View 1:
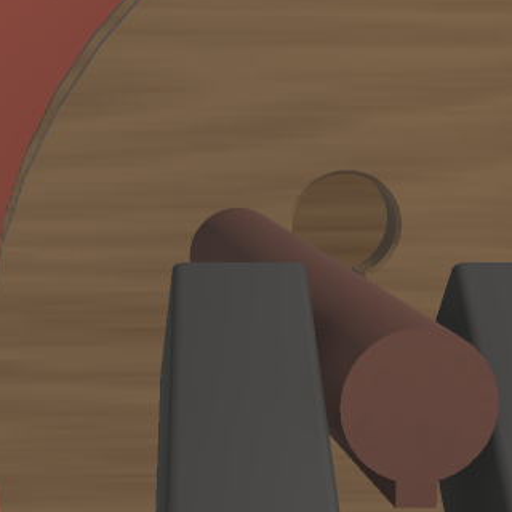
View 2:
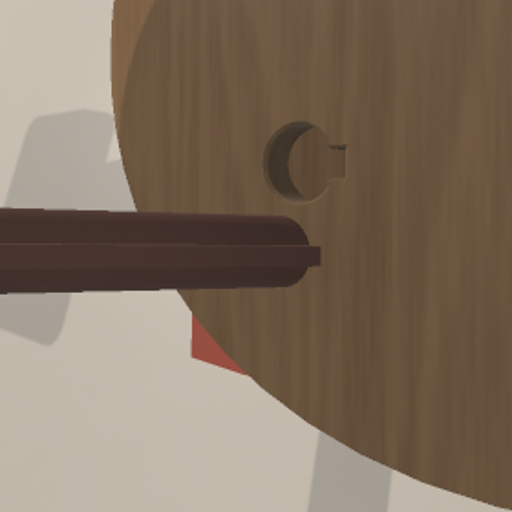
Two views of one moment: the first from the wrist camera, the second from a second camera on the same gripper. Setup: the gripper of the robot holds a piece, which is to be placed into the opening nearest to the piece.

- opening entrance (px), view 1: (344, 226)
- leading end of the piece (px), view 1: (236, 254)
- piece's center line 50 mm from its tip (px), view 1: (346, 345)
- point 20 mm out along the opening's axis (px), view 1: (386, 259)
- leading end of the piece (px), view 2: (279, 251)
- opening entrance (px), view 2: (297, 163)
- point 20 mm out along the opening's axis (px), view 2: (189, 160)
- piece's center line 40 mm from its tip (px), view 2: (18, 250)
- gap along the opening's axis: 5.7 mm
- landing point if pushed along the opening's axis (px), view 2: (309, 249)
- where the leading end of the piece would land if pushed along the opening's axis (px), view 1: (229, 245)
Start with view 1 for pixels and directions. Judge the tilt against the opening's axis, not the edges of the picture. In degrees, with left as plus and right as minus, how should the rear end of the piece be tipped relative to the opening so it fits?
+2°
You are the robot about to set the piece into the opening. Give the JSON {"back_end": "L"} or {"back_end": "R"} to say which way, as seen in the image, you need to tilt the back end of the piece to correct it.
{"back_end": "L"}
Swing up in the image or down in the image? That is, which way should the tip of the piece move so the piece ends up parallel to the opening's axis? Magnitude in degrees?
up, 2°
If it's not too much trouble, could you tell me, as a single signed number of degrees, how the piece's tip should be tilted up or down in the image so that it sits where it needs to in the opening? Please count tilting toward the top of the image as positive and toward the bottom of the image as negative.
+2°
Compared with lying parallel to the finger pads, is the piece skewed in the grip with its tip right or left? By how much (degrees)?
left, 2°
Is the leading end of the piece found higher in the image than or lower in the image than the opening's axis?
lower
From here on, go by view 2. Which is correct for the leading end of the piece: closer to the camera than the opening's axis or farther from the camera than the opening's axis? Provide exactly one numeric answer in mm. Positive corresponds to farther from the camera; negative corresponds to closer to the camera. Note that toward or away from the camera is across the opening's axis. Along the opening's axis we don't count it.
-1.4
